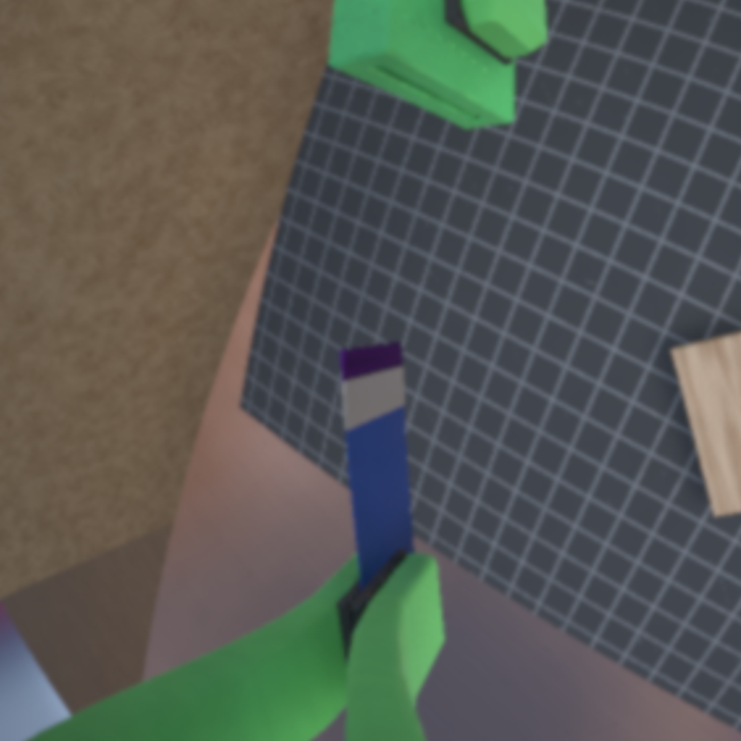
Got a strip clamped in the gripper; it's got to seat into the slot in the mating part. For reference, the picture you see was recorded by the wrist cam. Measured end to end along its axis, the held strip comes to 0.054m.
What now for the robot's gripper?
Roll the strip 15 degrees counterclockwise, as seen from its rear end. Shift the strip 7 mm right and 16 mm towards the camera. Then push it straight in.
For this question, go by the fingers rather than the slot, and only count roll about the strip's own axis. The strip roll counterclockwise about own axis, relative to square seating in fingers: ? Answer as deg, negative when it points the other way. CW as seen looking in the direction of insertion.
0
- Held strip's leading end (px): (374, 344)
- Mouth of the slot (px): (433, 96)
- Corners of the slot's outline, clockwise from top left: (369, 68), (379, 66), (483, 120), (474, 121)
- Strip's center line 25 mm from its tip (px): (385, 518)
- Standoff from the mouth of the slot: 30 mm
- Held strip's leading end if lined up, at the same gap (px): (432, 348)
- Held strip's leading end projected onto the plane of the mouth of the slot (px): (375, 132)
